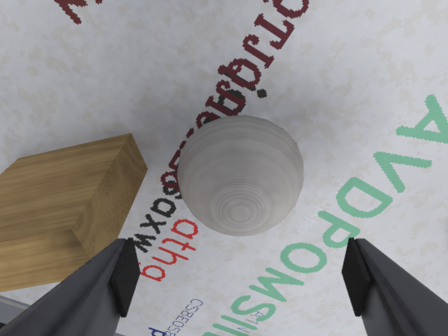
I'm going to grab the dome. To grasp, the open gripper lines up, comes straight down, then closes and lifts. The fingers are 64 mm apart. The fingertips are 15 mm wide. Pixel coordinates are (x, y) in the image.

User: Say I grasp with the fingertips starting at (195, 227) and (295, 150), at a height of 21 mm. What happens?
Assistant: It slips out of the fingers as they lift.
